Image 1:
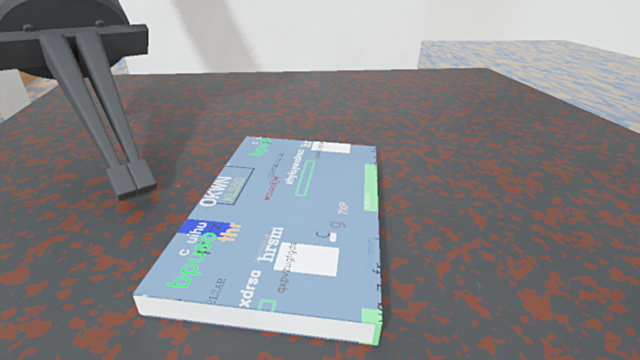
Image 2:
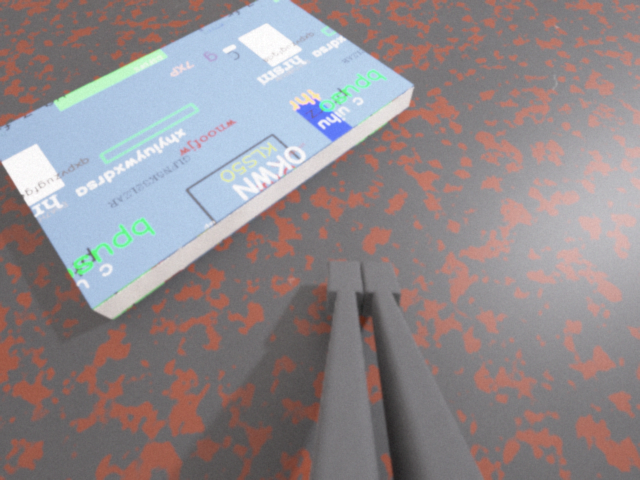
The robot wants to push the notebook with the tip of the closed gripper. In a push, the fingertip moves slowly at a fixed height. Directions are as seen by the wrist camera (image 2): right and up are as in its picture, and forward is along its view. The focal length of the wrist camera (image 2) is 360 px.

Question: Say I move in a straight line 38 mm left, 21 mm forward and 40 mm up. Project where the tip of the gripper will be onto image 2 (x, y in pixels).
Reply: (248, 157)

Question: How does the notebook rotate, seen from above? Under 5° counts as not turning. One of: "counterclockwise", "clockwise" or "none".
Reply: none
